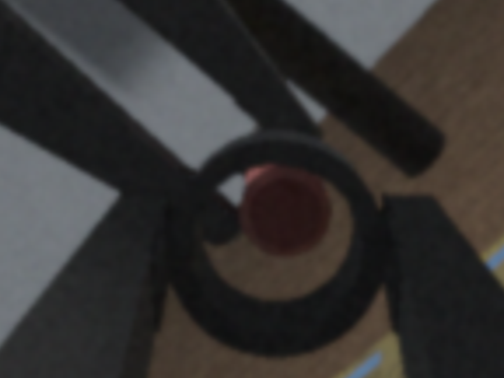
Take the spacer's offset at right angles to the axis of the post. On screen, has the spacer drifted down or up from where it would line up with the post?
Up
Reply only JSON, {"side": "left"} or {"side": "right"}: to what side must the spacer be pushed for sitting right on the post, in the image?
{"side": "right"}
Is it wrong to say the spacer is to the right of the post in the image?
Yes
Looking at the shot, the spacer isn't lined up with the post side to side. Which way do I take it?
Right
